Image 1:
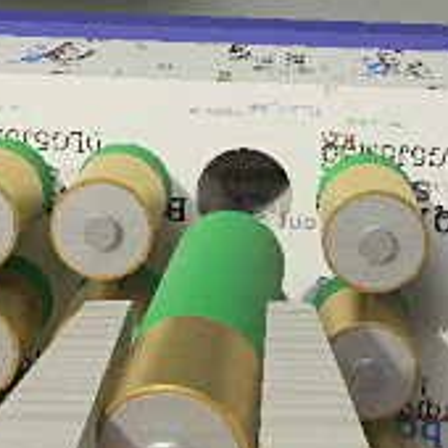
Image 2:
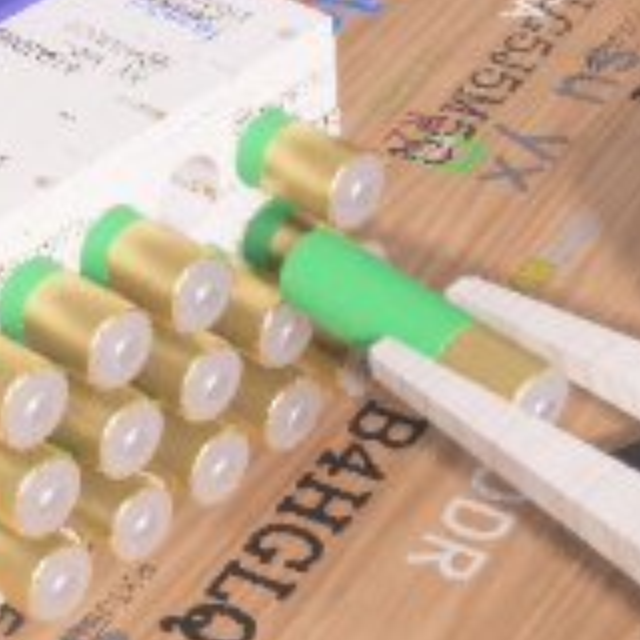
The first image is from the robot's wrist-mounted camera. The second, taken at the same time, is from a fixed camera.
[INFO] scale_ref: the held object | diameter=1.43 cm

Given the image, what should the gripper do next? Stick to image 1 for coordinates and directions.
Swing the held object's rear end 3° to the right and 3° nearer to the camera, pivoting on its tip. Shift the held object 1.8 mm nearer to the camera. Then push it straight in.
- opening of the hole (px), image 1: (243, 195)
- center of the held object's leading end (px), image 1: (230, 262)
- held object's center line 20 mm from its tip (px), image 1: (210, 324)
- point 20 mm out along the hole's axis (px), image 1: (238, 232)
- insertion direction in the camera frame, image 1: [0.07, -0.18, 0.98]
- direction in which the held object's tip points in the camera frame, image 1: [0.12, -0.21, 0.97]
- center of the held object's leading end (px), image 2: (309, 266)
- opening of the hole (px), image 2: (189, 195)
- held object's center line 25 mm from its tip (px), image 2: (419, 335)
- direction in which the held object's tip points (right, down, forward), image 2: [-0.66, -0.42, 0.62]
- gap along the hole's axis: 28.1 mm
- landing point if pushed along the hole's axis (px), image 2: (187, 205)
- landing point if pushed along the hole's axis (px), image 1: (239, 205)

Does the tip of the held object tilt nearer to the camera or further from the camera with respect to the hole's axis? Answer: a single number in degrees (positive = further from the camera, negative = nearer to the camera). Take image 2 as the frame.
0

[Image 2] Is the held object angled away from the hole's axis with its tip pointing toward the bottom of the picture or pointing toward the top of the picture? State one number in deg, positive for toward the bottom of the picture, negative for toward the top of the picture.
-4

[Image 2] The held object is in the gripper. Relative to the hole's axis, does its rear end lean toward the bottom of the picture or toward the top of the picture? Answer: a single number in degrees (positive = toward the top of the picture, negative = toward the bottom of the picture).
-4
